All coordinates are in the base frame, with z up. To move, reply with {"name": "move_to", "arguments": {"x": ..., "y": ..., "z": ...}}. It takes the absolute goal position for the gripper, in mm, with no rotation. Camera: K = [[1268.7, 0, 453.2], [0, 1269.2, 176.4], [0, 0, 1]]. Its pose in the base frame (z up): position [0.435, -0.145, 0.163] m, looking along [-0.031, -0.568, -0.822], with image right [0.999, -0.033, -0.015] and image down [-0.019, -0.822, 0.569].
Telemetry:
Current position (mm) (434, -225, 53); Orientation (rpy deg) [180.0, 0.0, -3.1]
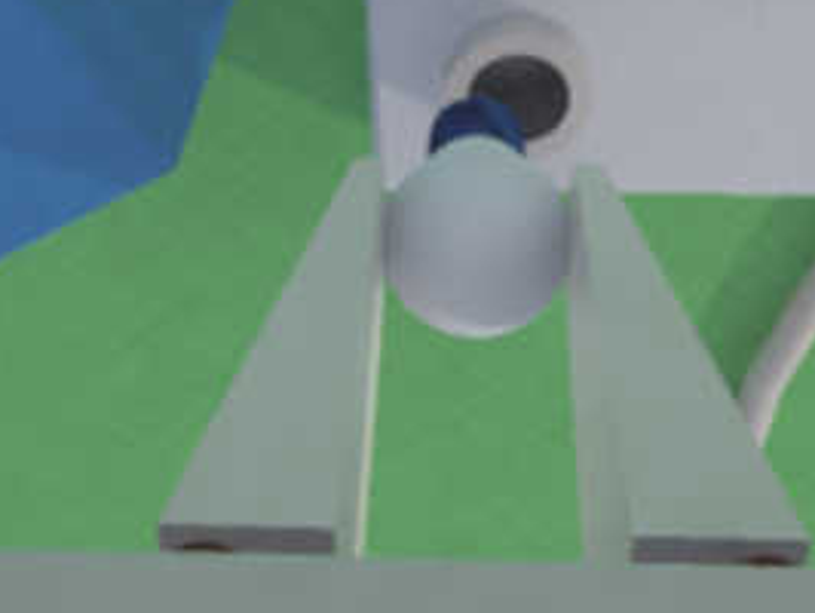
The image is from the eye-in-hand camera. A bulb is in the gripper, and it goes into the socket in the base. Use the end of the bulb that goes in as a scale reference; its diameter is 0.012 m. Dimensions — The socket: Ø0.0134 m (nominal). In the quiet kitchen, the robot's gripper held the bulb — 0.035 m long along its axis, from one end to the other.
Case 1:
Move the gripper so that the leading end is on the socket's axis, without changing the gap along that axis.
{"name": "move_to", "arguments": {"x": 439, "y": -225, "z": 53}}
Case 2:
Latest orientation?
[180.0, 0.0, -3.1]
